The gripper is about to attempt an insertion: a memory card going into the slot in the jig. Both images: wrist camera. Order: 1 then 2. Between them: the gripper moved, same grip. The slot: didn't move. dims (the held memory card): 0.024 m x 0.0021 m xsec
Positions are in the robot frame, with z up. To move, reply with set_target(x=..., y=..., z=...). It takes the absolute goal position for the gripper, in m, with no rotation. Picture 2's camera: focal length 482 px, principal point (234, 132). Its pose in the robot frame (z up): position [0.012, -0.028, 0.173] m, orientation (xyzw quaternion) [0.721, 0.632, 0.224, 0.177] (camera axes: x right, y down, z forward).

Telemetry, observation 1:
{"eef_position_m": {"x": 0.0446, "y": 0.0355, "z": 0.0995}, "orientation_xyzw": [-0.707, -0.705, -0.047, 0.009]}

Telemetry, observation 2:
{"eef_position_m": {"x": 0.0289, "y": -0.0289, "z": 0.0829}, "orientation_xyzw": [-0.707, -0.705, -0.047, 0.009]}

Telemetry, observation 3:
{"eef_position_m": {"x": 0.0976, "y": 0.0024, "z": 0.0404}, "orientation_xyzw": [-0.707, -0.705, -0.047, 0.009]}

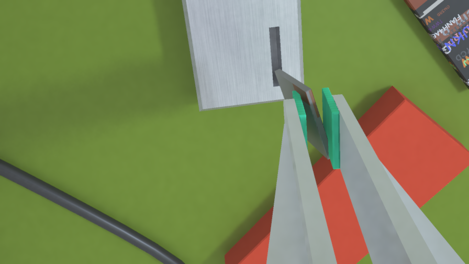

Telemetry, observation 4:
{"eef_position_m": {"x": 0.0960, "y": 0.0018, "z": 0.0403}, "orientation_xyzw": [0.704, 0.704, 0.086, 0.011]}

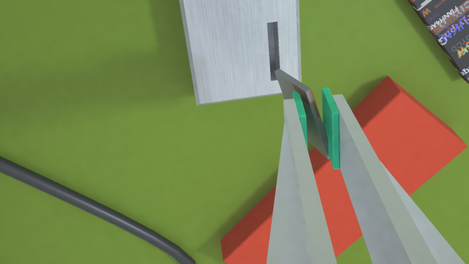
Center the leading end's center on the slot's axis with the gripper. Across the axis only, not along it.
set_target(x=0.0909, y=0.0025, z=0.0403)
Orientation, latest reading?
[0.704, 0.704, 0.086, 0.011]
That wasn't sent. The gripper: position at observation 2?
{"x": 0.0289, "y": -0.0289, "z": 0.0829}
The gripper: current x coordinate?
0.0960 m
